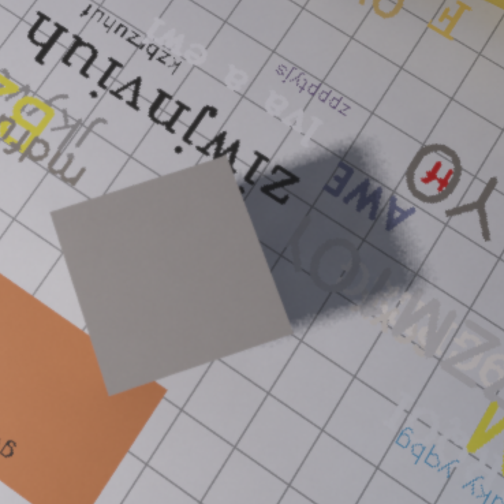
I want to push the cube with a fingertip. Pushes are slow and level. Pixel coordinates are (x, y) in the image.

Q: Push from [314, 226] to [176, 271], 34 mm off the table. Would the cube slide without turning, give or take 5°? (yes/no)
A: yes

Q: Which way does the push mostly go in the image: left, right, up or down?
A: left
